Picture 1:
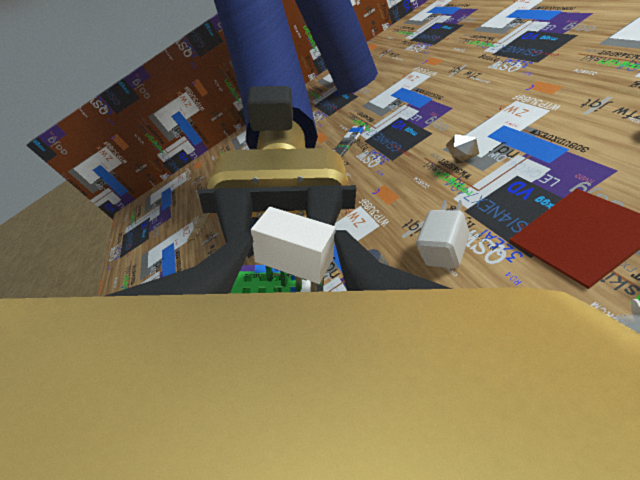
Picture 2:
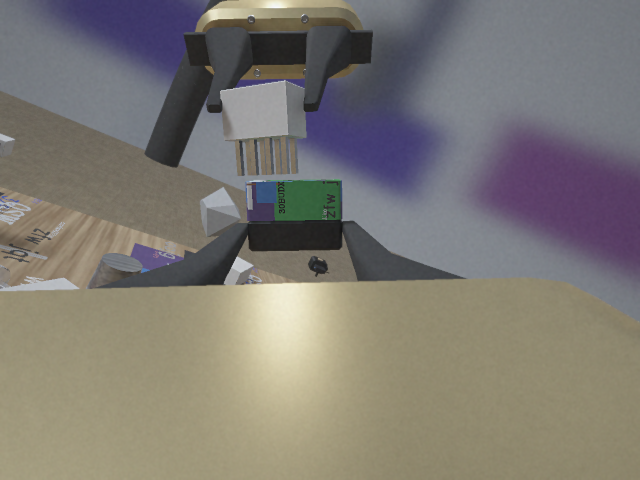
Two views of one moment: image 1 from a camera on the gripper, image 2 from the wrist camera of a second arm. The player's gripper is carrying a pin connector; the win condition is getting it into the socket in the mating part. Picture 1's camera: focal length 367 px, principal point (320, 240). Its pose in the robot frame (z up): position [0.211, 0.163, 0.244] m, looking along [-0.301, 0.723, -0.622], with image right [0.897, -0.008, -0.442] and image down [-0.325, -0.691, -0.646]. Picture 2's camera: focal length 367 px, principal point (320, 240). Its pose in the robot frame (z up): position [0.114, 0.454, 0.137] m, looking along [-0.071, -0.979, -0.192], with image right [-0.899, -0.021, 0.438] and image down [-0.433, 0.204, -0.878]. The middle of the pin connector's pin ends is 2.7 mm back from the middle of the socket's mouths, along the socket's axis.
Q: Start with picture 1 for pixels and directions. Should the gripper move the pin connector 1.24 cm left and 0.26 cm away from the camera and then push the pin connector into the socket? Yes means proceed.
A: No. Turn the pin connector 24.6° counterclockwise, as seen from its tail end. Then make that move, and slide it straight in.
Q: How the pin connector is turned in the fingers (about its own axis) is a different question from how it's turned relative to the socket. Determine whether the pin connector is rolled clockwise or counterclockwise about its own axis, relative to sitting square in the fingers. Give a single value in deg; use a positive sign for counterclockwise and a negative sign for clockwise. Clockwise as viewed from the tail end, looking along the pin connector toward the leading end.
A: -24.6
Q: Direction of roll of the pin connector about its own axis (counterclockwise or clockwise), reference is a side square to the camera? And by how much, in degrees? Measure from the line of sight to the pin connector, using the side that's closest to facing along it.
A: 26.3° clockwise
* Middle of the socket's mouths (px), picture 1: (270, 283)
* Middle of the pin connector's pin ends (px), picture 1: (294, 281)
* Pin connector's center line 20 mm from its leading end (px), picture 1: (294, 254)
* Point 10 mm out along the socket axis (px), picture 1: (268, 270)
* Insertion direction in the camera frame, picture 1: [-0.01, 0.71, 0.70]
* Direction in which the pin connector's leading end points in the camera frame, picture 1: [-0.03, 0.71, 0.70]
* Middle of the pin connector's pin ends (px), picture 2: (267, 174)
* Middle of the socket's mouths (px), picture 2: (295, 180)
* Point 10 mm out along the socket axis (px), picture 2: (294, 158)
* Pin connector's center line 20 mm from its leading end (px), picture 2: (264, 129)
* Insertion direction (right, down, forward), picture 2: [0.01, 0.98, 0.19]
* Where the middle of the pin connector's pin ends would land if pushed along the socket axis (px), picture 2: (268, 180)
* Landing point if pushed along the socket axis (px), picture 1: (295, 284)
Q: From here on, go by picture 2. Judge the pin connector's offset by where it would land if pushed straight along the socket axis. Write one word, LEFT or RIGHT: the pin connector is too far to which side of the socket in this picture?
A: LEFT
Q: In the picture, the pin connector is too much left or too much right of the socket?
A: Too much left
